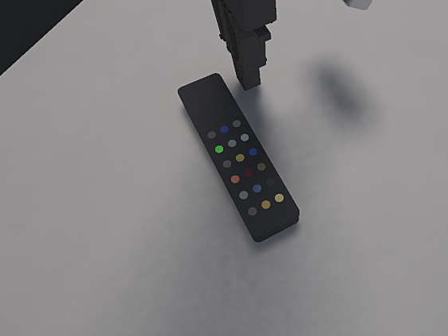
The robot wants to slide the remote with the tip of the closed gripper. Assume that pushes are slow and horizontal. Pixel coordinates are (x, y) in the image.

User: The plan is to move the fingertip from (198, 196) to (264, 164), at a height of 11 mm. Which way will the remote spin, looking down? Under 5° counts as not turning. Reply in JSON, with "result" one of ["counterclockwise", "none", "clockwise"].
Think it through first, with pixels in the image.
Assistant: In the image, it goes mostly right.
The center of mass is at (235, 151).
The push's line passes below the center of mass.
Pushing right, below the center of mass, turns it counterclockwise.
Answer: {"result": "counterclockwise"}
